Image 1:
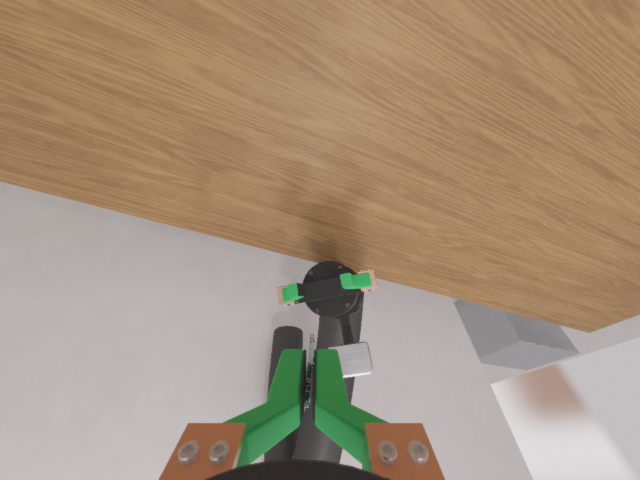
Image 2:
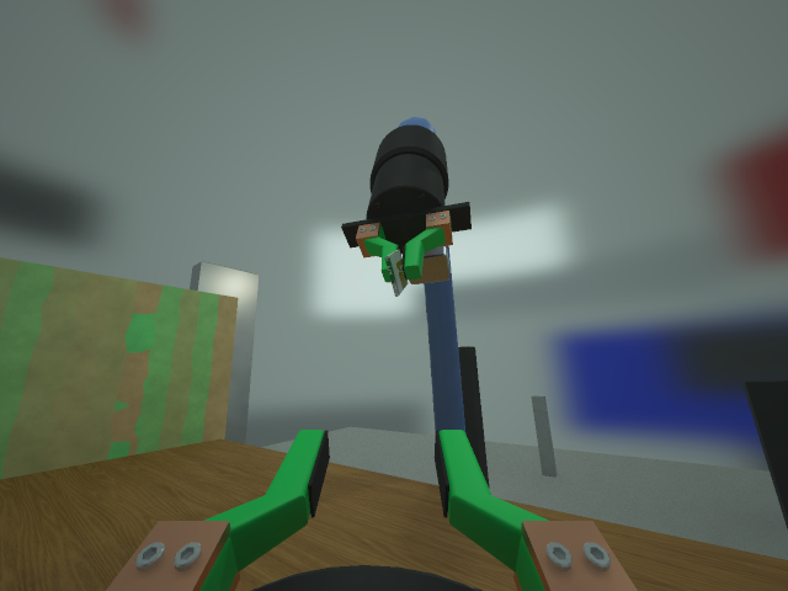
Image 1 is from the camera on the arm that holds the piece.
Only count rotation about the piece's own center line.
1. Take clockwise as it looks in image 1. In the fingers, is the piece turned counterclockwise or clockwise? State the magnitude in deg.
6 deg clockwise
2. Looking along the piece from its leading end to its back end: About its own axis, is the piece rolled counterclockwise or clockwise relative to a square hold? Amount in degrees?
6 deg counterclockwise
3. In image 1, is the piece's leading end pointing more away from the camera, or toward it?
Away
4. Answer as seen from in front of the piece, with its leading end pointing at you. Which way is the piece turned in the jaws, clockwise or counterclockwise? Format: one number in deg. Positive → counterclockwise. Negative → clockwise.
6
